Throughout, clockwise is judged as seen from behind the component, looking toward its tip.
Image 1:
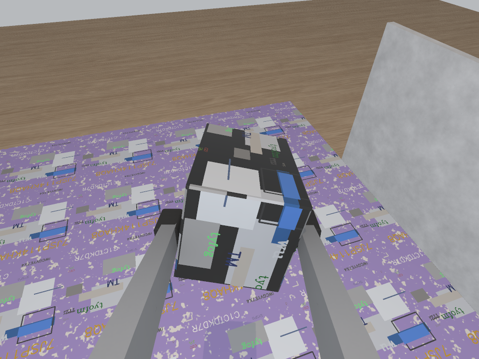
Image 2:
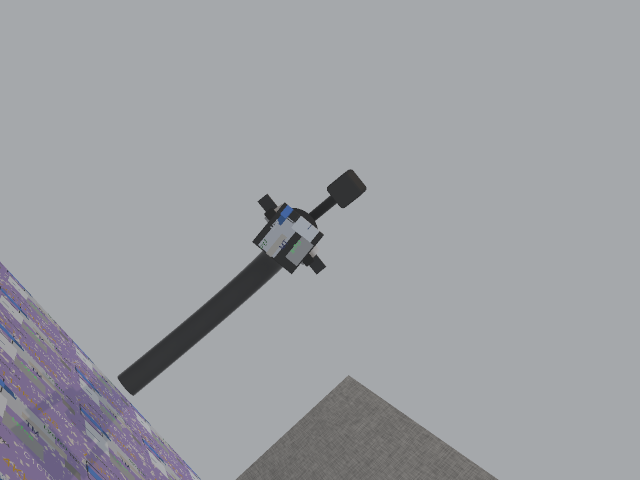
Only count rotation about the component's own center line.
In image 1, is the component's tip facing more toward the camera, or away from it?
Away

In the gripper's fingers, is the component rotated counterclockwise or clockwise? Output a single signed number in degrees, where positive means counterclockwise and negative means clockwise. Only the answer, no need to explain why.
-12
